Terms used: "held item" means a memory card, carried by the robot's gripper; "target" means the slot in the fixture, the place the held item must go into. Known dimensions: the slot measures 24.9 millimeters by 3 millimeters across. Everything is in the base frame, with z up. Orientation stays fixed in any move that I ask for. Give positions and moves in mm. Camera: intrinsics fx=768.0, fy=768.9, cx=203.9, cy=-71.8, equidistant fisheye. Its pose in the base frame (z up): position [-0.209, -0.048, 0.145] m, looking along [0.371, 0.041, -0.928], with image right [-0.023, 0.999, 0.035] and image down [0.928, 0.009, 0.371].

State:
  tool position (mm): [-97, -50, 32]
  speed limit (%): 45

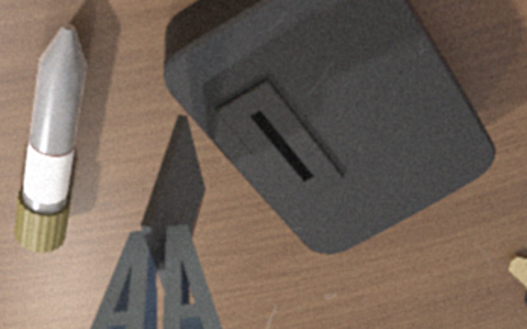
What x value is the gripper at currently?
-97
